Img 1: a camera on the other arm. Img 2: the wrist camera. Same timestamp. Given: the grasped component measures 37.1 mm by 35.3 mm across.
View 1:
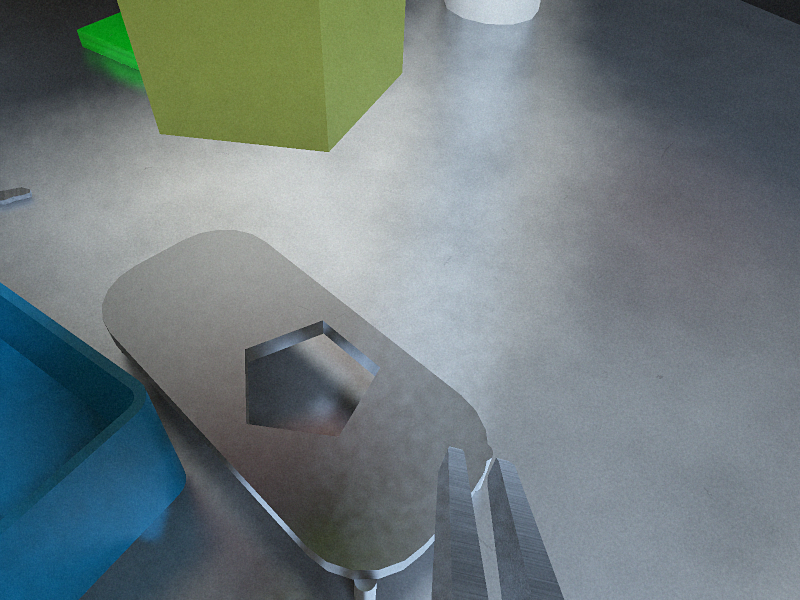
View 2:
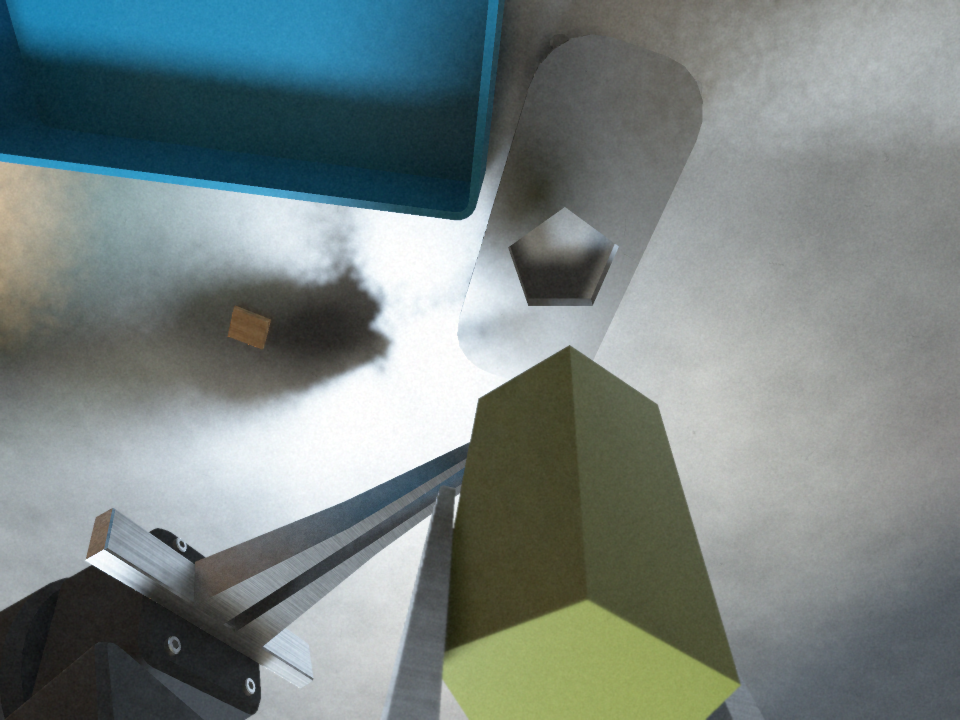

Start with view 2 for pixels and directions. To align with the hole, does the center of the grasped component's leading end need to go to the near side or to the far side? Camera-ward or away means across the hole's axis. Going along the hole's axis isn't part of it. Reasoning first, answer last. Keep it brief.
View 2: tip at (565, 424), hole at (562, 263)
View 1: tip at (274, 81), hole at (307, 376)
Let g be the gap along the axis, d the offset away from view 2's camera, and s the offset to the right in view 2
s ≈ -4.8 mm
In view 2 it looks 33.5 mm out along the axis: 0.36 g + 0.93 d + 0.03 s = 33.5
In view 1 it looks 44.2 mm out along the axis: 0.56 g - 0.38 d + 0.74 s = 44.2
Solving: g = 87.0 mm, d = 2.5 mm
Answer: Near side

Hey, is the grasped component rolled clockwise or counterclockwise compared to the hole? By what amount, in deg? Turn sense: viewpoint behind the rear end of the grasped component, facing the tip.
0°

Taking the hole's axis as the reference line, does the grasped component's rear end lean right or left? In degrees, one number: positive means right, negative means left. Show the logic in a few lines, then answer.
Tip at (565, 424)
50 mm back along its center line: (574, 648)
If it were straight, that would be at (588, 650)
The difference has a component of 13.2 px left
At about 7.43 px/mm, that's 13.2 / 7.43 = 1.8 mm
Its rear end leans asin(1.8 / 50) = 2° that way, so its tip points right
Answer: -2
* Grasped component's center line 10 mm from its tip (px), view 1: (265, 14)
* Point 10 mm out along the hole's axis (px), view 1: (304, 354)
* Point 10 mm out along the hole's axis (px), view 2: (564, 274)
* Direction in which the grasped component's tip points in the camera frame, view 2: [0.11, -0.51, 0.85]
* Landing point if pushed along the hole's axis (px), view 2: (549, 272)
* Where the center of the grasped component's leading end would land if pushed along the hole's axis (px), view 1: (308, 394)
